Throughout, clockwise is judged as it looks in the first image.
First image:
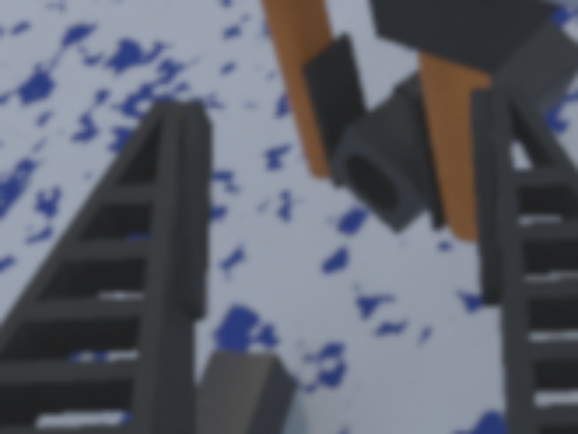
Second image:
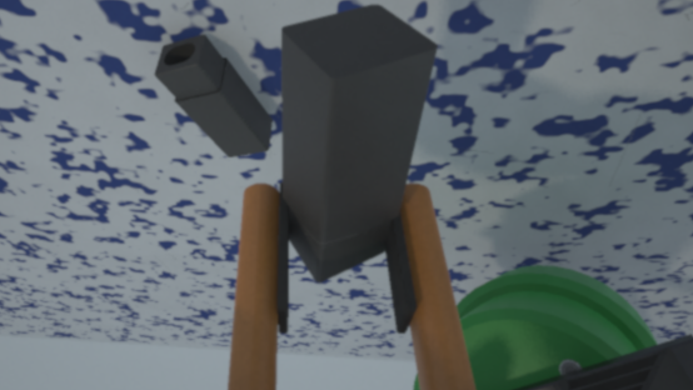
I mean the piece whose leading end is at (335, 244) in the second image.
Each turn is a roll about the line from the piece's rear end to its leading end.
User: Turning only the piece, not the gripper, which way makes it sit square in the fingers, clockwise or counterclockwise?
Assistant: Counterclockwise
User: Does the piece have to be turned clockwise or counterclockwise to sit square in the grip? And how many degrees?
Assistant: Counterclockwise, 28°
